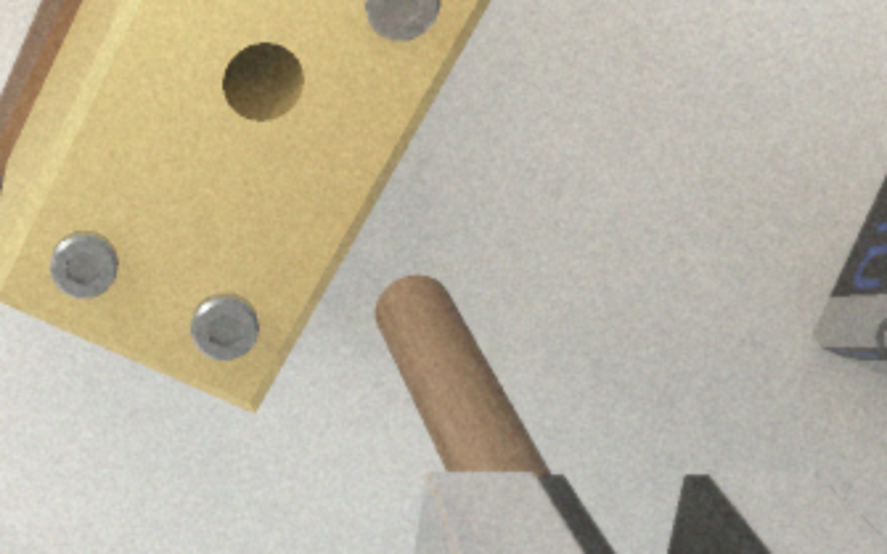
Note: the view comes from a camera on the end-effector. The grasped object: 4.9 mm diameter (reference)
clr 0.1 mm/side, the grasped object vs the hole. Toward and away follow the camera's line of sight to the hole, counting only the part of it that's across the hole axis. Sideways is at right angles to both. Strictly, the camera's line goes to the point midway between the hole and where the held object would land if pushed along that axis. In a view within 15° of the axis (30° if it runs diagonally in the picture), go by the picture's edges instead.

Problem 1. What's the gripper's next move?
Tilt the grasped object's tail end 4.1° left and 3.8° closer to the camera, pivoting on its tip. Move the grasped object 5 mm left and 17 mm closer to the camera. Then push it straight in.
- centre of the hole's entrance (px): (263, 82)
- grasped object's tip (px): (413, 309)
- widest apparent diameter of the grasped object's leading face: 78 px
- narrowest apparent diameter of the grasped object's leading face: 67 px
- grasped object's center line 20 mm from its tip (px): (486, 450)
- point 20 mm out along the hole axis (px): (282, 176)
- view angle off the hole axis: 15.4°
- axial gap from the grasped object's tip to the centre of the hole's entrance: 4 mm
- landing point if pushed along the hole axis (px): (406, 289)
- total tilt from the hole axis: 5.6°
